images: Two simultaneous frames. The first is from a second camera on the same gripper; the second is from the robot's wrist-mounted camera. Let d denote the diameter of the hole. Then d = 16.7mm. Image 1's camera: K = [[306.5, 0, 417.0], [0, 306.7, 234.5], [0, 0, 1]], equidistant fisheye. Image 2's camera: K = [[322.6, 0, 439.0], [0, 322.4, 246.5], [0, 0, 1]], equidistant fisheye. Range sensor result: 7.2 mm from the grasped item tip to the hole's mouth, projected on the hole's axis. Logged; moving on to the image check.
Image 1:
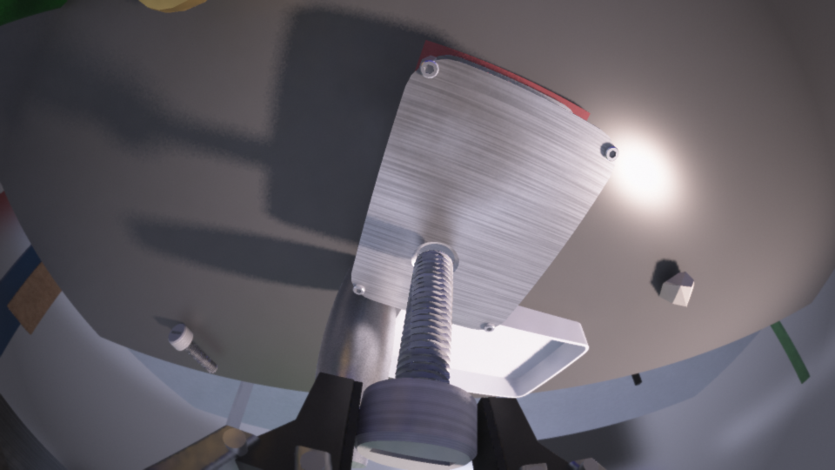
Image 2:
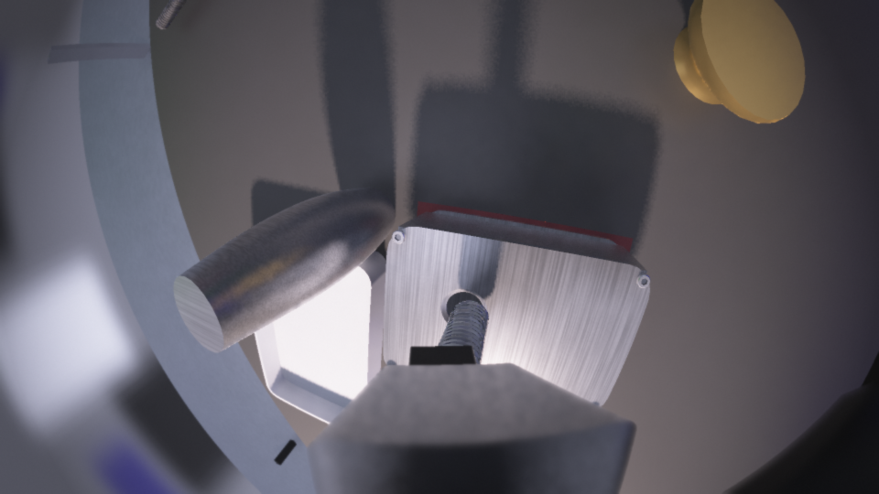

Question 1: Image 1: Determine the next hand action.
Swing the grasped item's back end 3 degrees farther from the camera, pivoting on its tip. Move the grasped item 4.1 mm farther from the camera. Then guide it straight in.
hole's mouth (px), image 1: (435, 261)
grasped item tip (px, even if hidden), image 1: (433, 264)
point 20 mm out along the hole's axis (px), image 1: (431, 294)
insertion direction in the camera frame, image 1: [0.11, -0.58, 0.81]
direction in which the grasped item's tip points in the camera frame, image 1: [0.10, -0.54, 0.84]
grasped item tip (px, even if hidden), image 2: (470, 316)
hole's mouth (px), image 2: (463, 310)
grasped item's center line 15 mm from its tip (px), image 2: (464, 335)
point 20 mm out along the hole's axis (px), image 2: (453, 333)
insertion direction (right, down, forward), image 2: [0.26, -0.26, 0.93]
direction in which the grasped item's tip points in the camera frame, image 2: [0.21, -0.26, 0.94]
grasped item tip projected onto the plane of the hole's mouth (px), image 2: (473, 309)
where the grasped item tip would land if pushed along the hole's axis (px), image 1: (434, 253)
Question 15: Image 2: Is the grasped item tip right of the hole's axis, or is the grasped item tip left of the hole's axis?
right
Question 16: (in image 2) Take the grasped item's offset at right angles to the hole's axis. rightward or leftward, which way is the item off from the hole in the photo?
rightward
